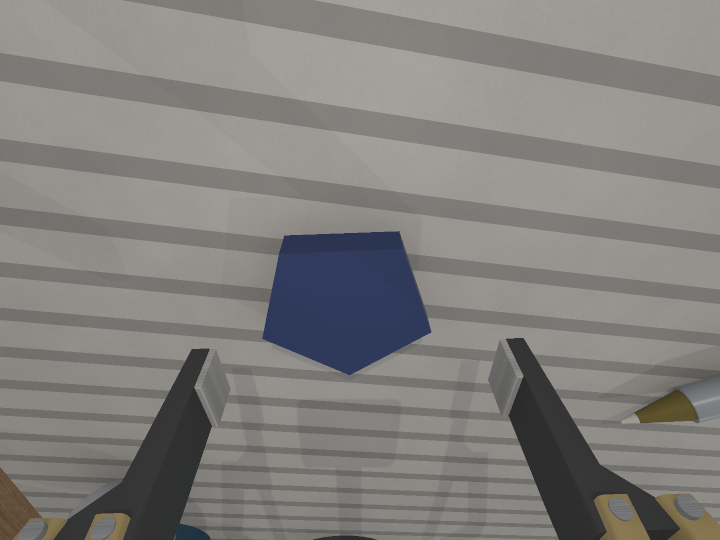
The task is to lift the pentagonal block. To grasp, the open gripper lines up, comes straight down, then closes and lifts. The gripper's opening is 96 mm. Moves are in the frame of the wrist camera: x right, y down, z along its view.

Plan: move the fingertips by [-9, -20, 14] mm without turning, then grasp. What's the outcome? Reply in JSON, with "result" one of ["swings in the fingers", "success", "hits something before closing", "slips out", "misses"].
{"result": "success"}

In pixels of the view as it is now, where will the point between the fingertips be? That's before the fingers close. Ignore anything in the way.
[337, 304]
